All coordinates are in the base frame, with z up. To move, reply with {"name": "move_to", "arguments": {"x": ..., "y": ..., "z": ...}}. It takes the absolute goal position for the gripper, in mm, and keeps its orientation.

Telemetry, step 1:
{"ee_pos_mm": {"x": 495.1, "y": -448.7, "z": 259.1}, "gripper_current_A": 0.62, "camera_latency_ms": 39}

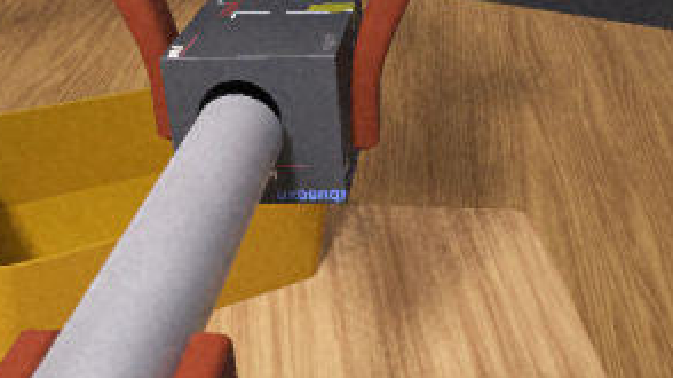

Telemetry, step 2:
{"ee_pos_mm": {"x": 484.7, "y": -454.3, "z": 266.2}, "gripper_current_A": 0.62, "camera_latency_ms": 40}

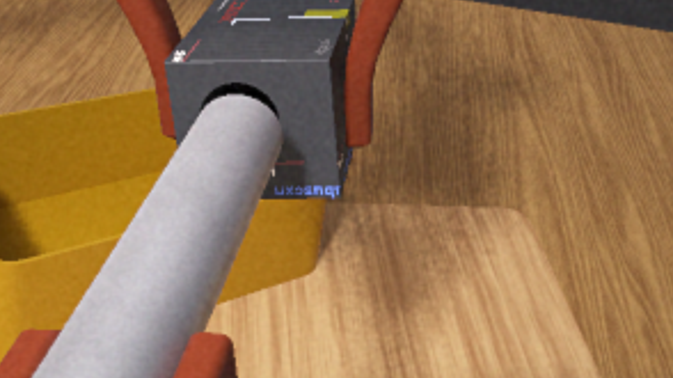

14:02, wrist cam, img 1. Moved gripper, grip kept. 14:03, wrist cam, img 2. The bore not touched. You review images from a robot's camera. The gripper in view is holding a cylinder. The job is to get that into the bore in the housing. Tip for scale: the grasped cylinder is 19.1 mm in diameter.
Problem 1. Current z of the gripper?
266.2 mm
